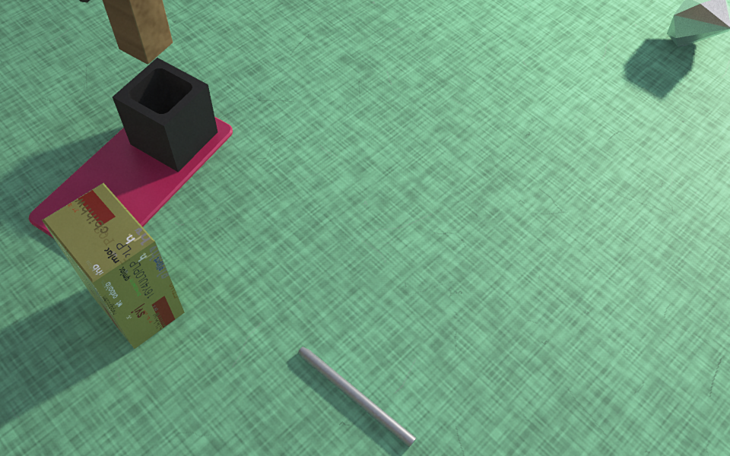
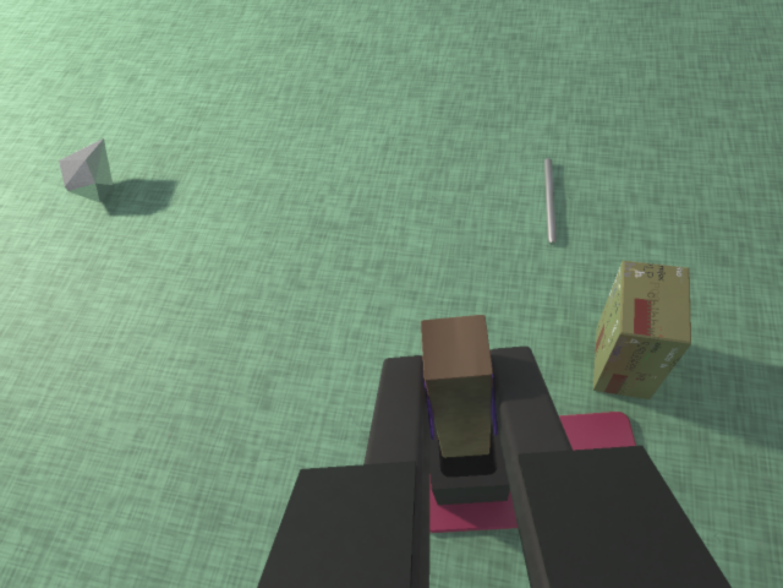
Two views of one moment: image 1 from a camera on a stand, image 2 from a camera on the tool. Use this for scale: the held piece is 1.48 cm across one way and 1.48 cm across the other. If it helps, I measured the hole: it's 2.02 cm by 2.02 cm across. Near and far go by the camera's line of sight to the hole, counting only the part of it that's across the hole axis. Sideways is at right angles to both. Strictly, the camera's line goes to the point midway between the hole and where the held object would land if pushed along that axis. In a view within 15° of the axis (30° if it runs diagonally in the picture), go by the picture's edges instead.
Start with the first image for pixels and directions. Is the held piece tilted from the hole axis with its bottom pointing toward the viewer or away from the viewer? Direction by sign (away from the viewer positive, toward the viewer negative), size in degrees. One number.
0
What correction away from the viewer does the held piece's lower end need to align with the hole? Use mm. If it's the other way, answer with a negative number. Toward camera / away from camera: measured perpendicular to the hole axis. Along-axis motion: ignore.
-2
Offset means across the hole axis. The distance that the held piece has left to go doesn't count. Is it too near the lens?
No
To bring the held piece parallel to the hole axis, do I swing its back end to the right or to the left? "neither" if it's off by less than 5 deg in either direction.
neither
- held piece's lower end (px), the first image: (146, 45)
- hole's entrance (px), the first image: (160, 90)
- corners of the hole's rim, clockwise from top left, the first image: (125, 95), (158, 65), (195, 86), (163, 116)
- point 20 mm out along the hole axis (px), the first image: (150, 54)
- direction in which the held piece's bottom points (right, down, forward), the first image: [-0.05, 0.52, 0.85]
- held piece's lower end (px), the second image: (463, 432)
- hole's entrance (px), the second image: (466, 447)
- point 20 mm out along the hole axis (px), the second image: (465, 430)
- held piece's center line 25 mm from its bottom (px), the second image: (461, 407)
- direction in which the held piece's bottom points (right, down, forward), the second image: [0.13, 0.50, 0.85]
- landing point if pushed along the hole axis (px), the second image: (465, 451)
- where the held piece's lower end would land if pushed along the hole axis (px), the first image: (158, 88)
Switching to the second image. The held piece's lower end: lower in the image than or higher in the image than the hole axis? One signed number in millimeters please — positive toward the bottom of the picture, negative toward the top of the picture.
2
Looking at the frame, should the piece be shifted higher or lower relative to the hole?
Higher
